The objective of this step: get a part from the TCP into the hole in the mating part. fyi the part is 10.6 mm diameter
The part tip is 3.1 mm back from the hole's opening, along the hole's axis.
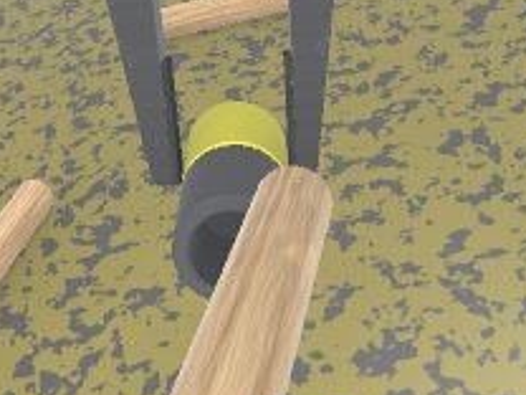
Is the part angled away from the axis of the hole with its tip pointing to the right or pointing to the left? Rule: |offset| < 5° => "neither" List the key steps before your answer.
Tip at (293, 202)
30 mm back along its center line: (251, 330)
If it were straight, that would be at (307, 328)
The difference has a component of 56.3 px to the left
At about 9.32 px/mm, that's 56.3 / 9.32 = 6.0 mm
Its back end leans asin(6.0 / 30) = 12° that way, so its tip points to the right
Final answer: Right
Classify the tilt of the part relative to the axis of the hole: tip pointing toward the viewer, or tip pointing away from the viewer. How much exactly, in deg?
Toward, 1°
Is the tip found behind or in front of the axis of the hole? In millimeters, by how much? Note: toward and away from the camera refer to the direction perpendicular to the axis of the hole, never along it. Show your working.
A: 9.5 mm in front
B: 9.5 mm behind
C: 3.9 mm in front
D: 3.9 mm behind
Tip at (293, 202), hole at (234, 254)
Gap along the axis ≈ 3.1 mm
Pushed straight in, it lands at (292, 192)
Its miss has a component of 59.6 px toward the viewer
Scale that way ≈ 6.28 px/mm
Offset = 59.6 / 6.28 = 9.5 mm
Final answer: A
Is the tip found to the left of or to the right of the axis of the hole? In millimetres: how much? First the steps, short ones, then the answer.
Tip at (293, 202), hole at (234, 254)
Gap along the axis ≈ 3.1 mm
Pushed straight in, it lands at (292, 192)
Its miss has a component of 60.3 px to the right
Scale that way ≈ 6.93 px/mm
Offset = 60.3 / 6.93 = 8.7 mm
Final answer: Right, 8.7 mm
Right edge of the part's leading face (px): (332, 204)
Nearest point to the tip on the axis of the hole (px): (234, 264)
